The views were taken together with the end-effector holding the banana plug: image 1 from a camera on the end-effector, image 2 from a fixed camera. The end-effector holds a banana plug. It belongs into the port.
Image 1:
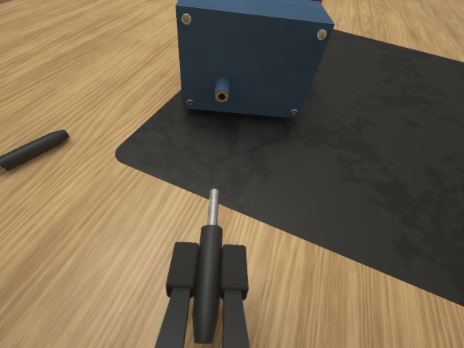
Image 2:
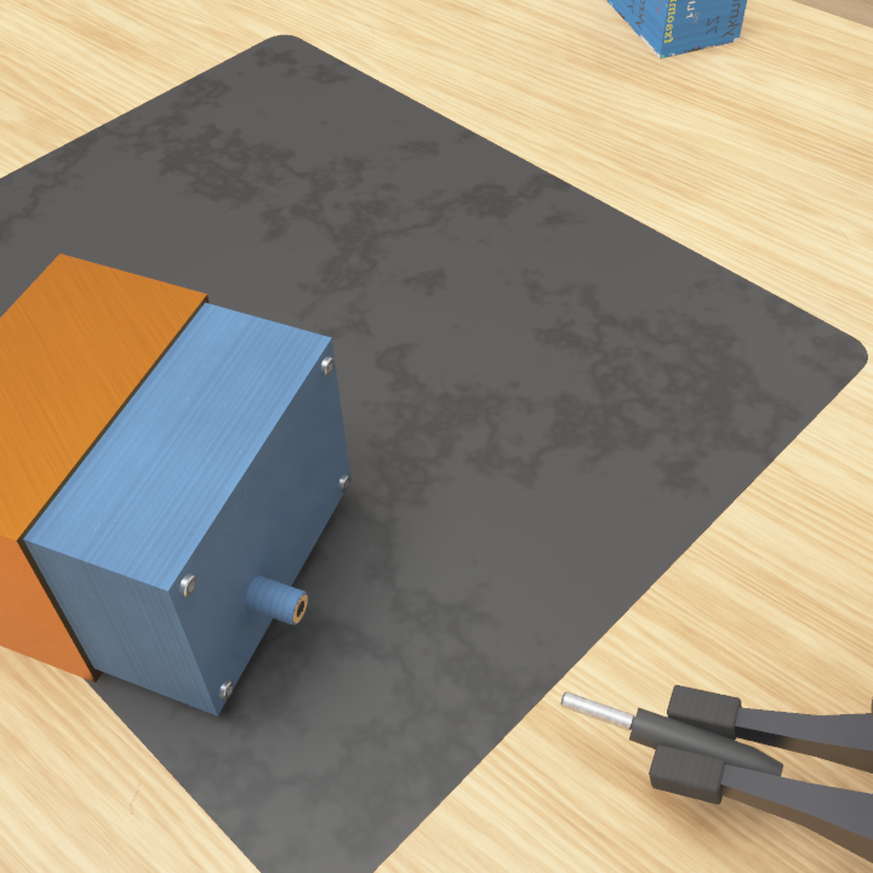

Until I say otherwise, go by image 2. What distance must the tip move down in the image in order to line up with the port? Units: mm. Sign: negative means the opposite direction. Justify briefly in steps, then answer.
Tip at (562, 698), port at (300, 608)
Gap along the axis ≈ 71.8 mm
Pushed straight in, it lands at (299, 606)
Its miss has a component of 1.8 px up in the image
Scale that way ≈ 3.88 px/mm
Offset = 1.8 / 3.88 = 0.5 mm
So: 0.5

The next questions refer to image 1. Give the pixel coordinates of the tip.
(214, 190)

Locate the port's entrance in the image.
(221, 96)

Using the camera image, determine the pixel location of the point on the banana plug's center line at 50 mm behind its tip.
(204, 330)

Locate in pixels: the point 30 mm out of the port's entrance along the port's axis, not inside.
(219, 128)

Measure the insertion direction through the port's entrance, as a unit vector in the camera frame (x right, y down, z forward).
[0.02, -0.77, 0.64]

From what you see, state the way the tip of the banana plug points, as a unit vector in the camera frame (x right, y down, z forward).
[0.02, -0.77, 0.64]

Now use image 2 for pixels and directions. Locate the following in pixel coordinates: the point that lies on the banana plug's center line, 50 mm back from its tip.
(767, 770)

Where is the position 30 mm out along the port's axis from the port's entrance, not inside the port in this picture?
(405, 645)

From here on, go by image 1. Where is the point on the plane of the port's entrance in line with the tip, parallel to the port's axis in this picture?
(221, 95)
